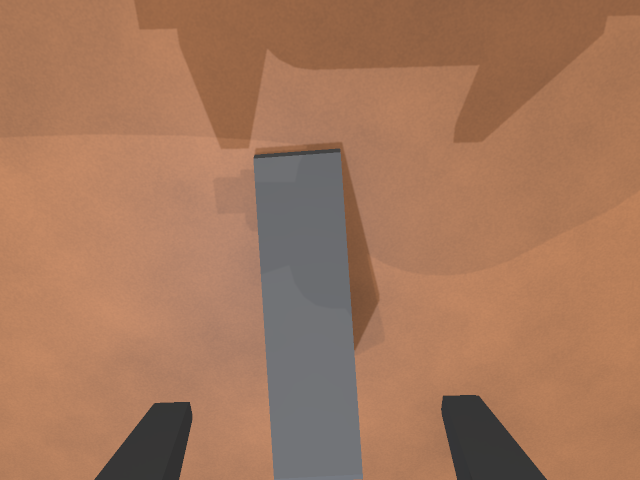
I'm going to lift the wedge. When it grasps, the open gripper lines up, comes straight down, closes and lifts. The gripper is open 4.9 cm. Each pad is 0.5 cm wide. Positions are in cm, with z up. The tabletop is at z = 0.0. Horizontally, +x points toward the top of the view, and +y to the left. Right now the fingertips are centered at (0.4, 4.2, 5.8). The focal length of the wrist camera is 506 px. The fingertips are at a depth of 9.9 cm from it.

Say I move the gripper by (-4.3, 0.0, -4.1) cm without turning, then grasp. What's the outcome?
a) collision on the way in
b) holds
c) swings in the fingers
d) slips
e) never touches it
b

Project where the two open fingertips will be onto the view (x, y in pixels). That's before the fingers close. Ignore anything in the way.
(237, 402) and (396, 398)

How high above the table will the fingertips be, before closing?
1.7 cm
